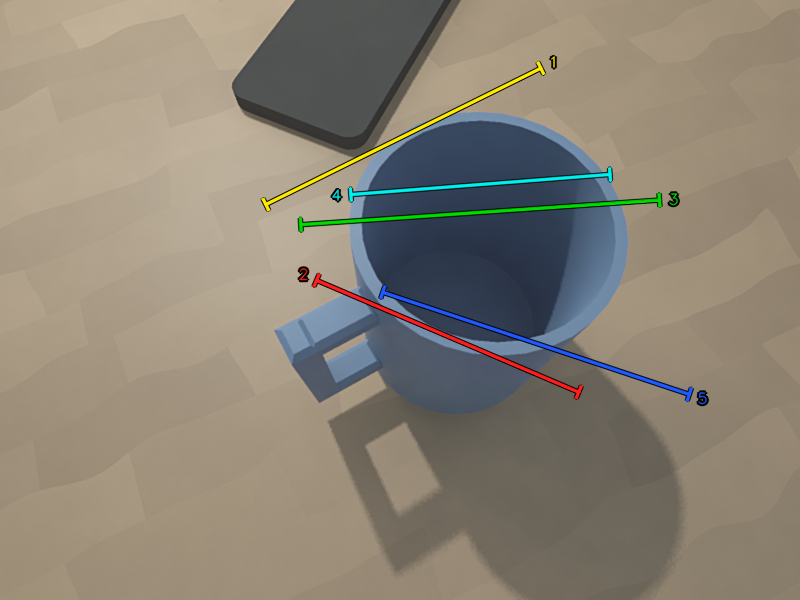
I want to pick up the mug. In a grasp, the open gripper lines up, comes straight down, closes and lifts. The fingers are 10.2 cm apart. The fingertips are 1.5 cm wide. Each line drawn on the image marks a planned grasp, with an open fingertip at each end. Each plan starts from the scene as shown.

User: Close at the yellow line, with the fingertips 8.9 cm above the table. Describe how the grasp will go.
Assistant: It slips out as the fingers close.

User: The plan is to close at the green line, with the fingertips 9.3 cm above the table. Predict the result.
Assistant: The fingers miss it, and close on air.

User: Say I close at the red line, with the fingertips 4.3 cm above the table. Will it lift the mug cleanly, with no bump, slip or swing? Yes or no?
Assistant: Yes
